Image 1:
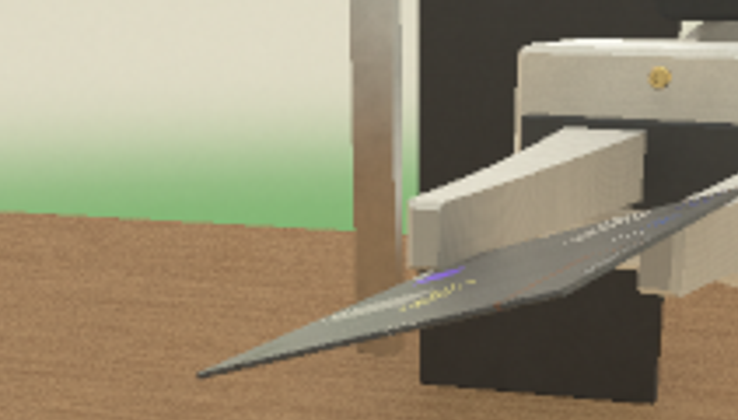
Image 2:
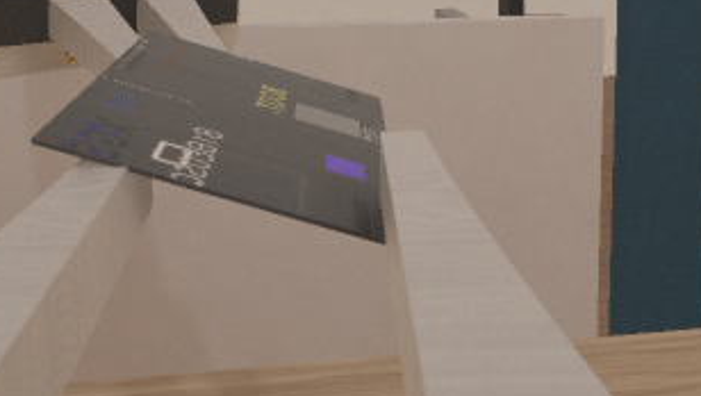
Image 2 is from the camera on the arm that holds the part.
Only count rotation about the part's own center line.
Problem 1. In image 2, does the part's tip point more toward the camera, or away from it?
Away

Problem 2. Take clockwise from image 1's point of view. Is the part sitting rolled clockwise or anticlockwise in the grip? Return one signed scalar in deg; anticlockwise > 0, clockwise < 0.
18
